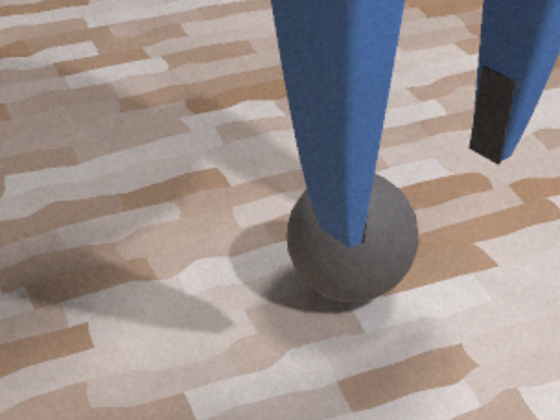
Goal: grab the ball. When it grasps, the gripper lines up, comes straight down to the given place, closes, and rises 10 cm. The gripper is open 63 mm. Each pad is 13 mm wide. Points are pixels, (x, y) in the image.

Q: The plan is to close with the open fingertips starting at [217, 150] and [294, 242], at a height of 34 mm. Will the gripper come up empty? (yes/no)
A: yes
